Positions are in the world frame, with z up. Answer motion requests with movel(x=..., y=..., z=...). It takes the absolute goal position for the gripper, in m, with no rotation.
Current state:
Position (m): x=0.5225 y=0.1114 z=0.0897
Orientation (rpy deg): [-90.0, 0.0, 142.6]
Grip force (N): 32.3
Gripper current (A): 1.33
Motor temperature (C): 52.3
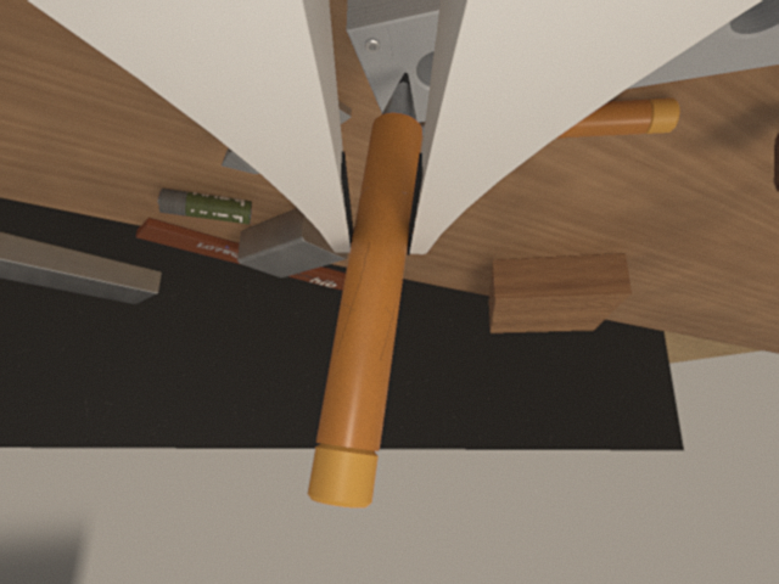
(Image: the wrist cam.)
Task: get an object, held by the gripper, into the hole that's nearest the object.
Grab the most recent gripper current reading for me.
1.33 A
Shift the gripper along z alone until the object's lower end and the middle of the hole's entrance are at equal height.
movel(x=0.5225, y=0.1114, z=0.0877)
